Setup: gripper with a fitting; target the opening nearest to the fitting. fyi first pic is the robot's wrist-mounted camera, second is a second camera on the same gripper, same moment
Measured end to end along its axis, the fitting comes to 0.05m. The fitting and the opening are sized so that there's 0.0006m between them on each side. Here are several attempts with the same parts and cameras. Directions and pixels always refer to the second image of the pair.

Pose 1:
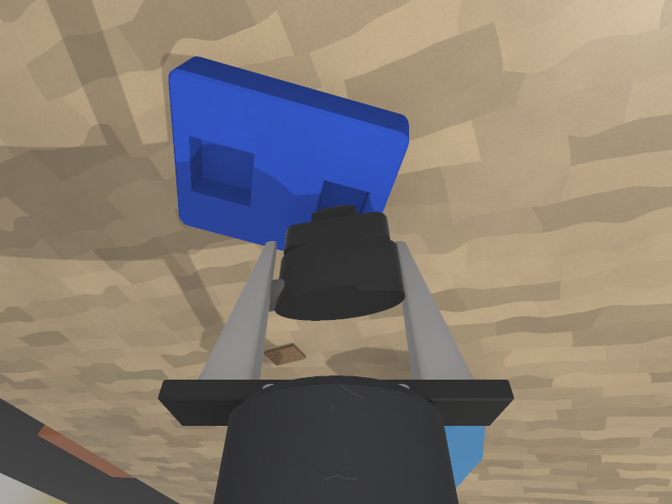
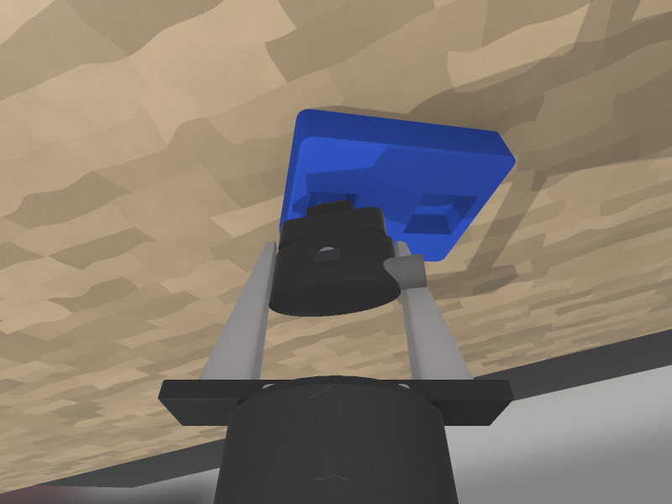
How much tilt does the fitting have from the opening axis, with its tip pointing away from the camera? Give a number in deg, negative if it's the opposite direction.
7
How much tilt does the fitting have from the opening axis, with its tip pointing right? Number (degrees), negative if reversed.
7
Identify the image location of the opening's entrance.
x=331, y=210
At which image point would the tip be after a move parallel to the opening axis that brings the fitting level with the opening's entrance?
x=333, y=205
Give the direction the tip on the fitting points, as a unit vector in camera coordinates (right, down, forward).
[0.00, -0.74, 0.68]

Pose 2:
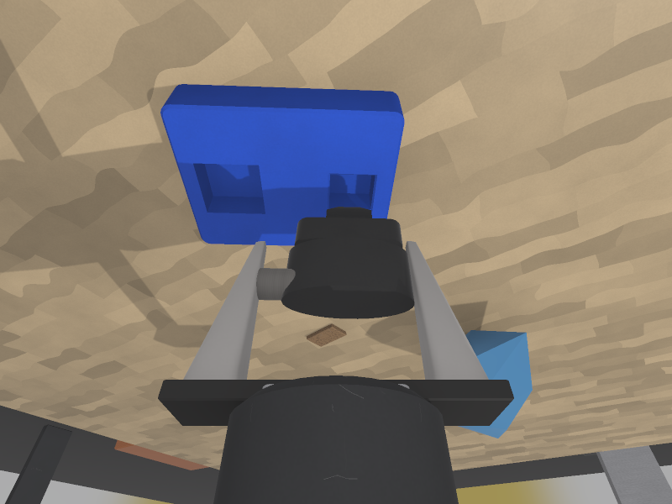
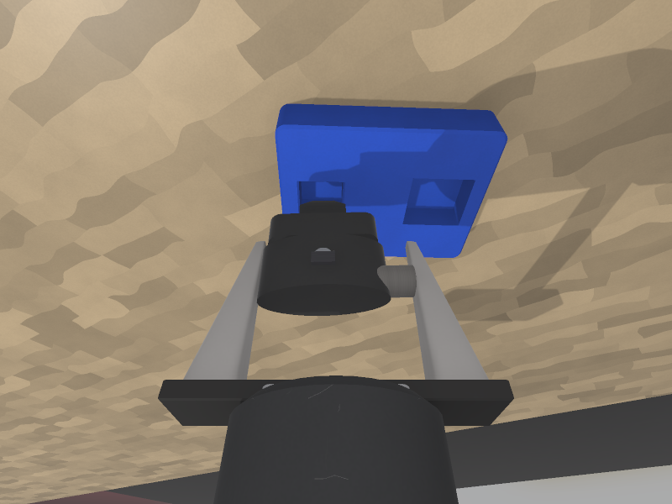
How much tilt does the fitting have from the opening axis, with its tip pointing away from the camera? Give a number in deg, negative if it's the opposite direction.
-1
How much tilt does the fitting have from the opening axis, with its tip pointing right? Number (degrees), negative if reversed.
-2
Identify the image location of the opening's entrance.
x=320, y=200
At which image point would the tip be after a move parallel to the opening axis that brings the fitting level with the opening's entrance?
x=323, y=193
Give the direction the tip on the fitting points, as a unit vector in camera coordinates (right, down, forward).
[-0.03, -0.75, 0.66]

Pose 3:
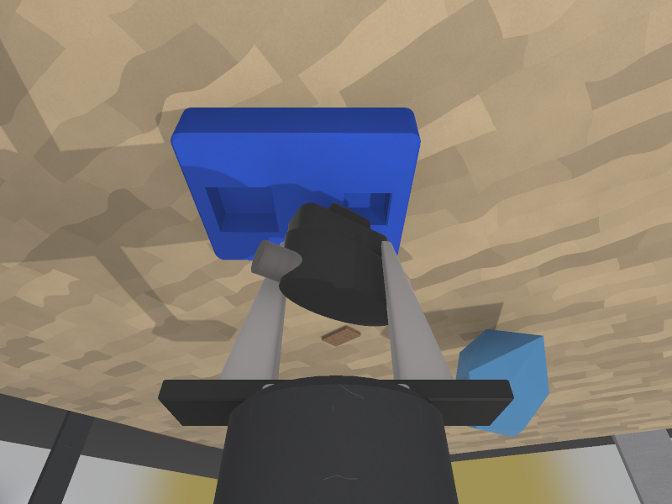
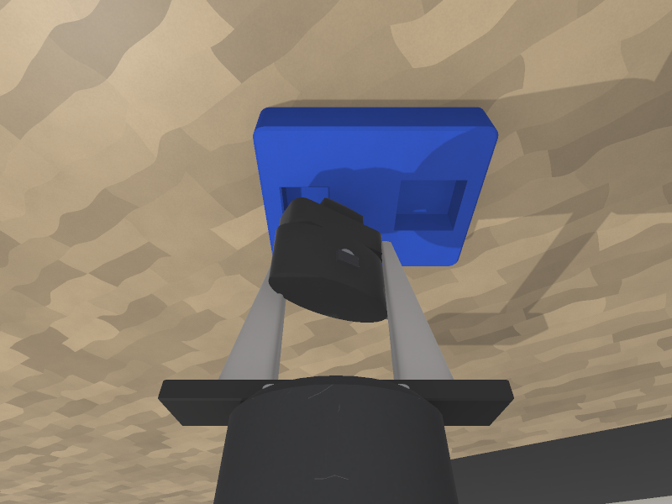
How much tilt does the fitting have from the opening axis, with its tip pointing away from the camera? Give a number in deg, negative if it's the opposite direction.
-3
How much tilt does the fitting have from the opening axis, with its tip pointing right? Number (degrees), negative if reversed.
0
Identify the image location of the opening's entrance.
x=305, y=207
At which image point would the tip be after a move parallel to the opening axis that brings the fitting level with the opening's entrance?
x=332, y=207
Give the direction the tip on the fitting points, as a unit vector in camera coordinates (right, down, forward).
[0.00, -0.74, 0.68]

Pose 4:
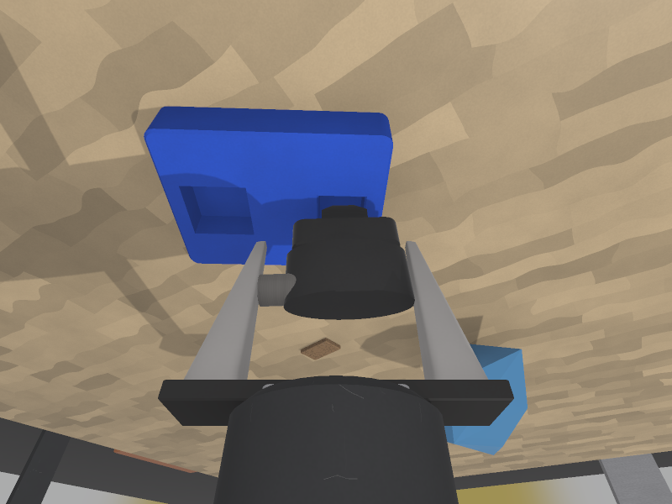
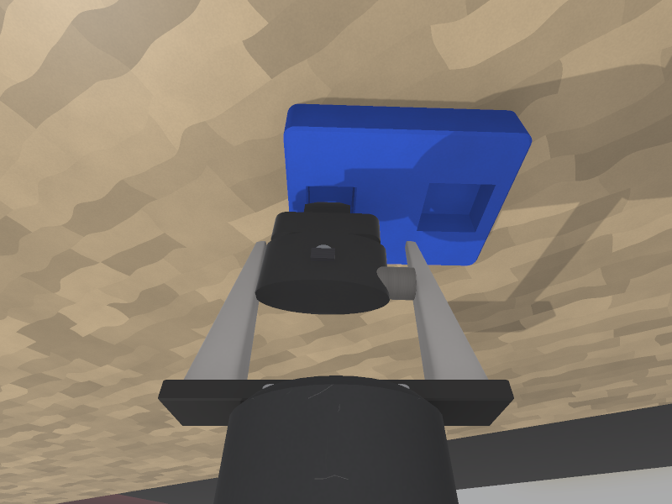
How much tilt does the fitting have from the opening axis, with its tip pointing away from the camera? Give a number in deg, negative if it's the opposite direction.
2
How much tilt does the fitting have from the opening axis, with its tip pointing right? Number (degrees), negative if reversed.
2
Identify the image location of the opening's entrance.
x=330, y=206
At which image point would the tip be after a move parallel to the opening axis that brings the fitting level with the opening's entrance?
x=328, y=209
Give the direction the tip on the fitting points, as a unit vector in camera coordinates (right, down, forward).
[0.04, -0.72, 0.70]
